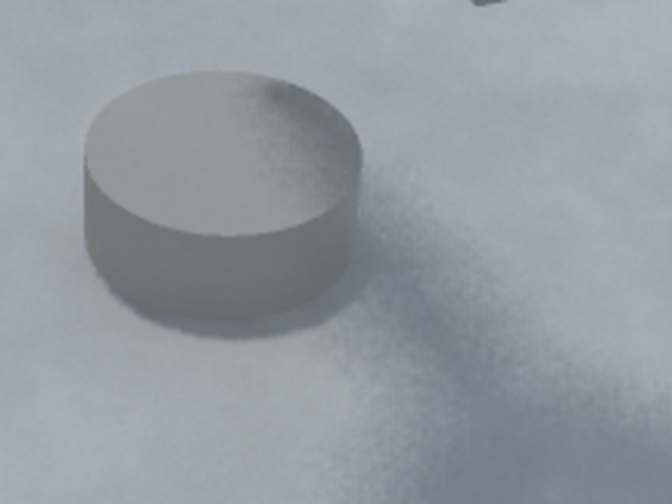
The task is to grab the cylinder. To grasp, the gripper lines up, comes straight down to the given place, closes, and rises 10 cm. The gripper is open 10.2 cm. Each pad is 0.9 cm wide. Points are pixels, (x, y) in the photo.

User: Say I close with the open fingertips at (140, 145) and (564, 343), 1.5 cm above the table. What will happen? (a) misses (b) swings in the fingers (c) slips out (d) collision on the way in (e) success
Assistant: d
